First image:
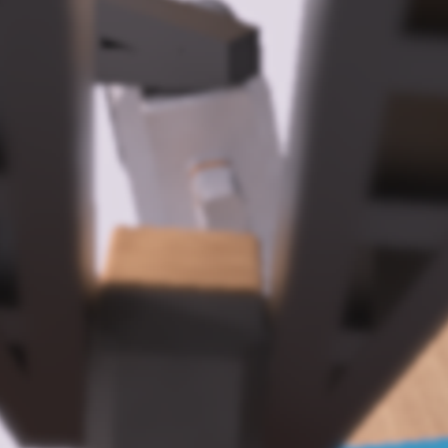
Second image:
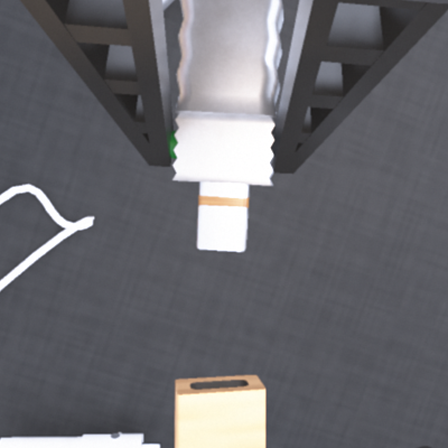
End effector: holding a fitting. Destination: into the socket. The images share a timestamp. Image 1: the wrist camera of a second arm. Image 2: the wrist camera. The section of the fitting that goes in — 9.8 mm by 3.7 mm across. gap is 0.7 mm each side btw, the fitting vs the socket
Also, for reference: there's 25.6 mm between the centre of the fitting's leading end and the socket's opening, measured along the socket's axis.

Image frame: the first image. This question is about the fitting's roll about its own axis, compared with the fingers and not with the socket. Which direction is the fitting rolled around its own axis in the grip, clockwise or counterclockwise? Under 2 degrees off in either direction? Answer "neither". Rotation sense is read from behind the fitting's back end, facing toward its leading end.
clockwise
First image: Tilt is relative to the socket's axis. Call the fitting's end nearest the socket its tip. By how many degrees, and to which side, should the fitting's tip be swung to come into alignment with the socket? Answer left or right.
4 degrees, left
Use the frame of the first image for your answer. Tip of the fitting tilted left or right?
Right
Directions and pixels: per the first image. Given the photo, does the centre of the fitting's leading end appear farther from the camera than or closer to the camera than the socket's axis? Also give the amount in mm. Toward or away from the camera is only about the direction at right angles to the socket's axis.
closer, 0.4 mm
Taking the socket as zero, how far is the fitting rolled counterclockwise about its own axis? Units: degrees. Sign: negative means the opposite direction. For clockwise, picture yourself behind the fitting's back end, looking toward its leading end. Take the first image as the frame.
-14
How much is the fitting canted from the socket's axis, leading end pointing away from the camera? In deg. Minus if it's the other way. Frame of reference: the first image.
2
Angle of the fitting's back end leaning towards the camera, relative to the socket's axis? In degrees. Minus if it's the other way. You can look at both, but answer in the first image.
2
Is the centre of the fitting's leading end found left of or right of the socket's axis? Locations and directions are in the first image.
right
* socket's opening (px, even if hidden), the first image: [180, 345]
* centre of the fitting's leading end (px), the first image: [231, 250]
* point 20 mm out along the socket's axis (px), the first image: [183, 272]
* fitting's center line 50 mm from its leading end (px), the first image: [190, 119]
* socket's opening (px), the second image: [219, 384]
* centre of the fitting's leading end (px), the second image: [221, 249]
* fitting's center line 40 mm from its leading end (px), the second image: [231, 48]
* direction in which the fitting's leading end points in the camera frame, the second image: [-0.05, 1.00, 0.03]
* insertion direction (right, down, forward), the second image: [0.00, 1.00, -0.04]
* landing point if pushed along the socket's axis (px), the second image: [220, 378]
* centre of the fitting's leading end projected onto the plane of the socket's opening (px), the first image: [234, 339]
